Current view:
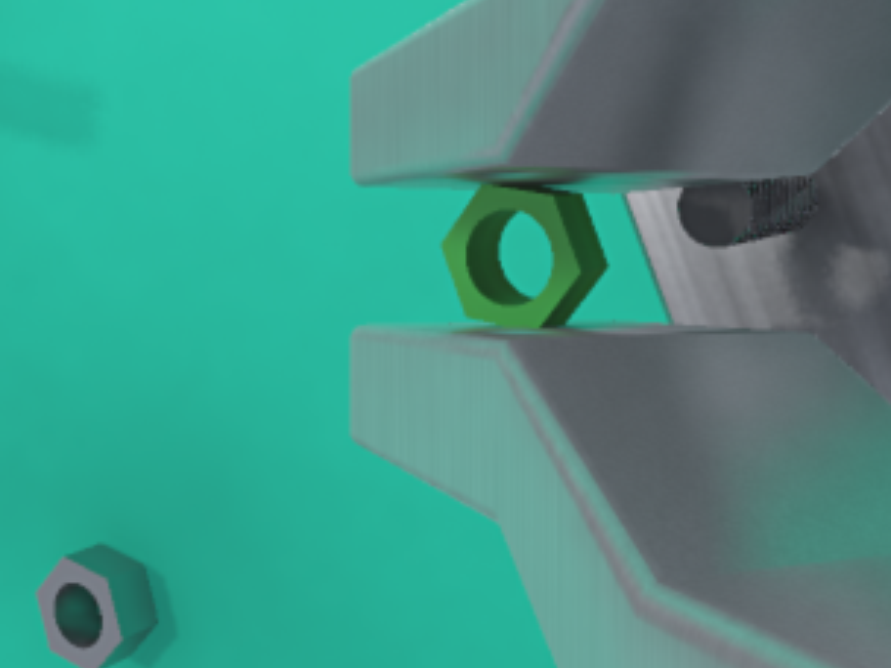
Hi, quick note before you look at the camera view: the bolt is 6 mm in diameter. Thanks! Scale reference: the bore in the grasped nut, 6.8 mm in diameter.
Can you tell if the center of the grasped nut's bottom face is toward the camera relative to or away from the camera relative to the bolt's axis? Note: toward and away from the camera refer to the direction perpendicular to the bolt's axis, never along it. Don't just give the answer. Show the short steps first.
Leading end at (540, 252), bolt at (714, 209)
Gap along the axis ≈ 8.4 mm
Pushed straight on, it lands at (587, 244)
Its miss has a component of 130.4 px away from the camera
Scale that way ≈ 12.43 px/mm
Offset = 130.4 / 12.43 = 10.5 mm
Answer: away
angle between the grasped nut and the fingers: 56°
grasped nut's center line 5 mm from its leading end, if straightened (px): (509, 258)
